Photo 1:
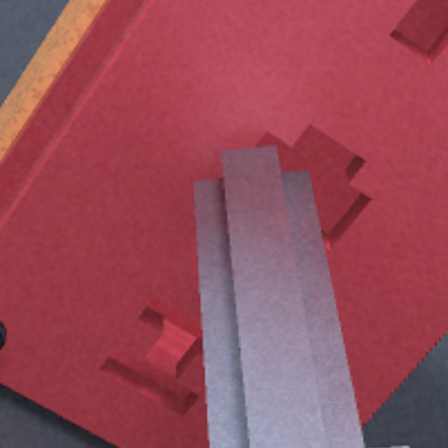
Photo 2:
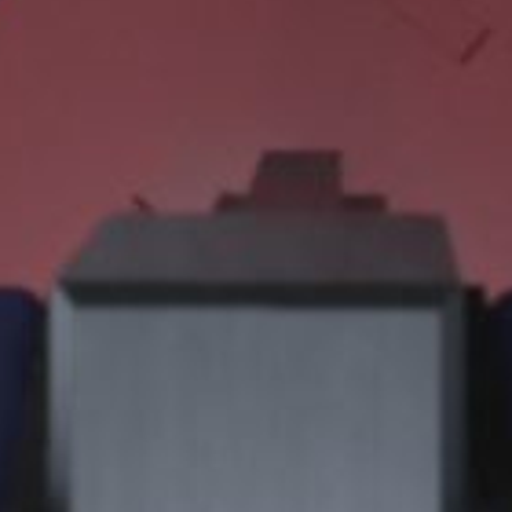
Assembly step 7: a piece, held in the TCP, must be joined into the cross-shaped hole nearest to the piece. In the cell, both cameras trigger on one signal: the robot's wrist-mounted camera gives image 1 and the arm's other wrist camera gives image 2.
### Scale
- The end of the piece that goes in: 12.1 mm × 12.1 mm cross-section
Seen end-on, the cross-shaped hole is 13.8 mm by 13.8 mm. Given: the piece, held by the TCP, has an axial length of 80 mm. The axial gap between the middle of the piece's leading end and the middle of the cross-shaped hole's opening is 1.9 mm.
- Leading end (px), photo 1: [252, 198]
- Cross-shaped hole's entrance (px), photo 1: [299, 191]
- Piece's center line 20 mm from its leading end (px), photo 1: [265, 296]
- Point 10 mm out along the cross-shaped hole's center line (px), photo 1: [303, 235]
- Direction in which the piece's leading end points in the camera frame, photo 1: [-0.06, -0.57, 0.82]
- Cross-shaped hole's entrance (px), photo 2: [235, 220]
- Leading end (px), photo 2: [303, 232]
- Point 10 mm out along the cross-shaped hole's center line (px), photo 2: [233, 244]
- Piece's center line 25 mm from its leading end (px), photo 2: [293, 286]
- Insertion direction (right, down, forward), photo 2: [0.00, 0.05, 1.00]
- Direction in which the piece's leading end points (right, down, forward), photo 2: [0.04, 0.08, 1.00]
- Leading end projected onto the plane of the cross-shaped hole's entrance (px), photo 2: [302, 228]
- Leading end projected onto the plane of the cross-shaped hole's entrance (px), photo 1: [252, 190]

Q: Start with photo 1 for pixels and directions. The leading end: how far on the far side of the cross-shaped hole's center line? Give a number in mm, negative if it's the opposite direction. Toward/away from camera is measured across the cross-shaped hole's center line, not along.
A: -1

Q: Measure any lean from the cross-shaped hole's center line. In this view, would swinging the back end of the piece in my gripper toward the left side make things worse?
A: No

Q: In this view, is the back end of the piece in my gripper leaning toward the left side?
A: No

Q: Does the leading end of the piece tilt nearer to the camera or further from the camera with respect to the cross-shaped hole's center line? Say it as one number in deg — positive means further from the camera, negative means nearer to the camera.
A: -2

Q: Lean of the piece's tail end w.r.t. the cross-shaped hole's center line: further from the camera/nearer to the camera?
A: Further

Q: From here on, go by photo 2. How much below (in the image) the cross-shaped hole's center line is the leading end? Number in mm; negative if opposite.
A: 1

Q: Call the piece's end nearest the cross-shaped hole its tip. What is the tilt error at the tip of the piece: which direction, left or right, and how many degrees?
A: Right, 2°
